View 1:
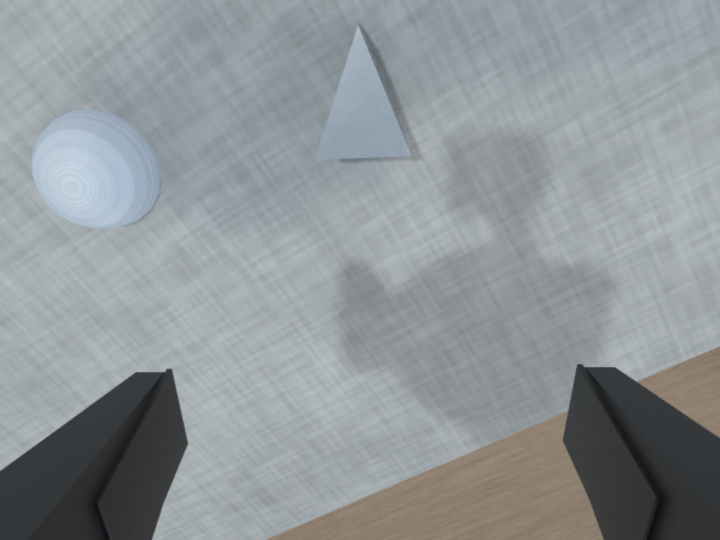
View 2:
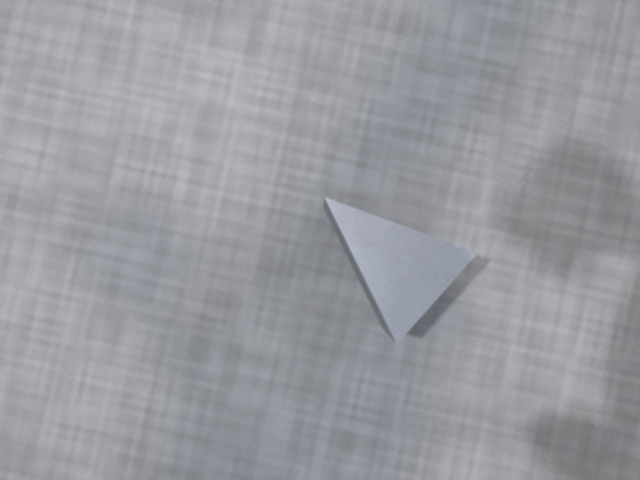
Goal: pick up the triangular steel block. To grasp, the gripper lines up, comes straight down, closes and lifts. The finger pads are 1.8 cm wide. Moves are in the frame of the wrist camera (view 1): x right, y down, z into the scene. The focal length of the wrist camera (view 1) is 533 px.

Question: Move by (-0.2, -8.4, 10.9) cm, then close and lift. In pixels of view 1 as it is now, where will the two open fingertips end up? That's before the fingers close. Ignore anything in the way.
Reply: (269, 120) and (452, 116)

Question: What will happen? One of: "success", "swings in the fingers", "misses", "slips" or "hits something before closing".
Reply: success

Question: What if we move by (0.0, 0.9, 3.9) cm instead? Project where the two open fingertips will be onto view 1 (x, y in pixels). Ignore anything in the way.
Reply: (231, 402) and (509, 399)
